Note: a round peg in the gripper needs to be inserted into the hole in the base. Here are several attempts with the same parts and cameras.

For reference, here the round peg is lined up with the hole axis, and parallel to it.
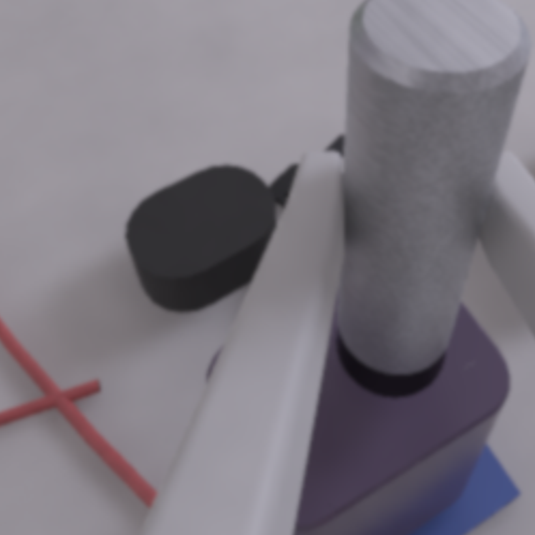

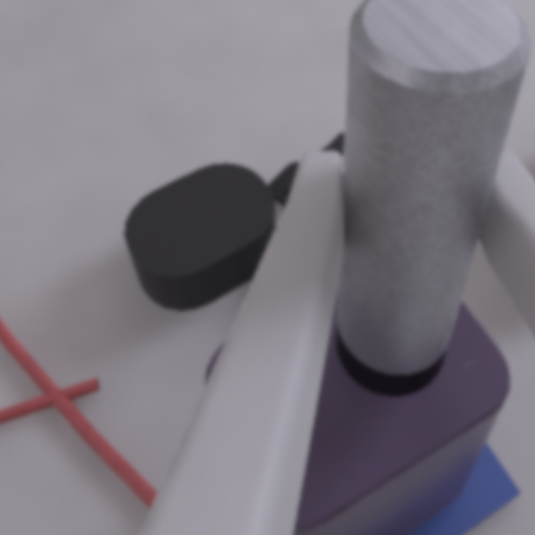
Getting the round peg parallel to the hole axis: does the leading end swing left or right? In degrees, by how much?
0°
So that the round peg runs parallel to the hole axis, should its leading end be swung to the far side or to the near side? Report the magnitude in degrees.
0°
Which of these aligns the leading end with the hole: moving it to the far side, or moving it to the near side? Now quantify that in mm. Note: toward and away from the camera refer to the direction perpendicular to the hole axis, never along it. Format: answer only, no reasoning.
0.2 mm to the near side

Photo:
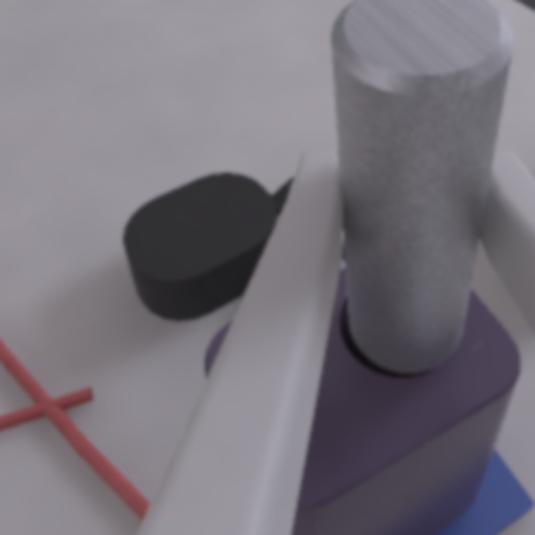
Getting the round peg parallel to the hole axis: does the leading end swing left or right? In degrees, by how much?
2° left
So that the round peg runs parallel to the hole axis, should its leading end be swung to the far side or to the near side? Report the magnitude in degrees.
6° to the near side

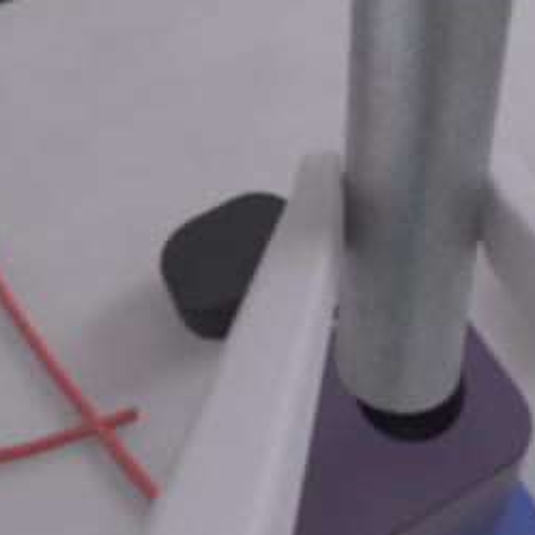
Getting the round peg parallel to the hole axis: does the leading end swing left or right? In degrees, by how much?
4° right
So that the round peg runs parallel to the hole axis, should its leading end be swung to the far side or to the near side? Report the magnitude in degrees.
19° to the far side
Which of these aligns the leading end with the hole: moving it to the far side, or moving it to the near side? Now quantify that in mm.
5.5 mm to the far side

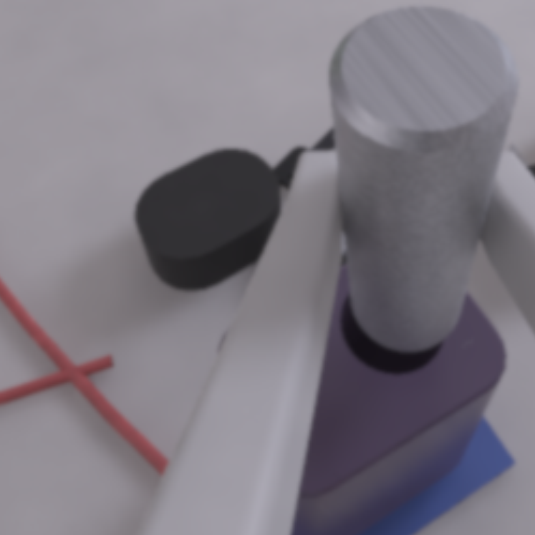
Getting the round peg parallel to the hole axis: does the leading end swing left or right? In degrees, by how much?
3° left
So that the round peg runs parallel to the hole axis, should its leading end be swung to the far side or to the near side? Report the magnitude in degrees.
8° to the near side

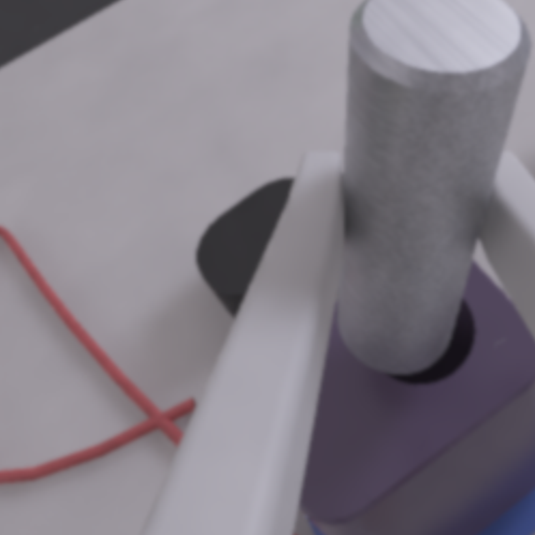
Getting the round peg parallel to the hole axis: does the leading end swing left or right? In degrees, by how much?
15° right
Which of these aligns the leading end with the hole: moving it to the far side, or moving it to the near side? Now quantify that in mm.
0.9 mm to the far side

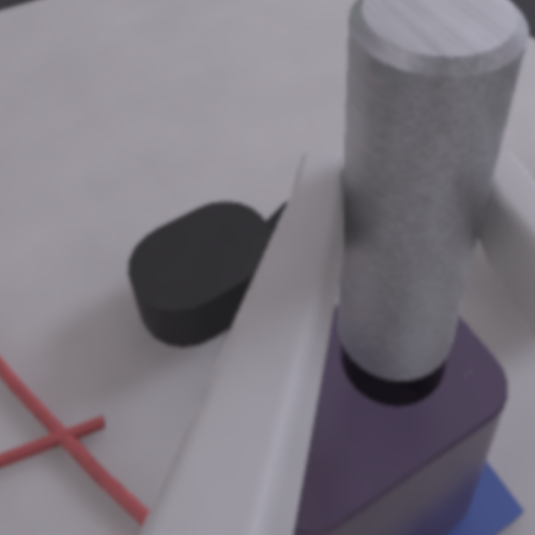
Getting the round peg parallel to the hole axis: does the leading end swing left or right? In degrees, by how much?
0°
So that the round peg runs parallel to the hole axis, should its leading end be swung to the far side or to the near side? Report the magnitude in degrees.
2° to the near side
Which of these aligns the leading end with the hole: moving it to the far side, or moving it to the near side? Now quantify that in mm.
5.1 mm to the far side

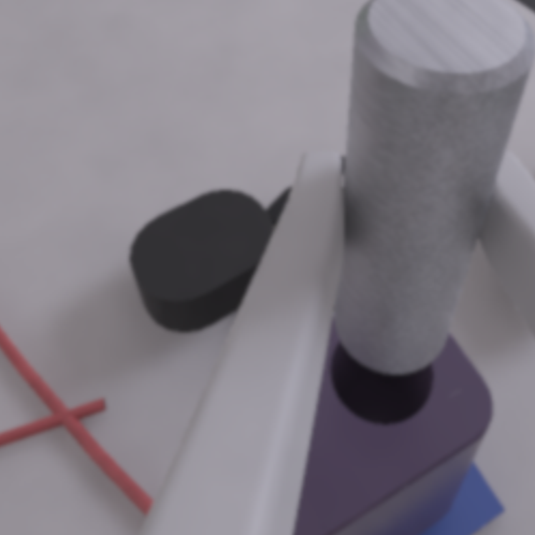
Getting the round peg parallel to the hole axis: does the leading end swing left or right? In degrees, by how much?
1° right
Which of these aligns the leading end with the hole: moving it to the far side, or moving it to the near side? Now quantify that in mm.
0.1 mm to the near side
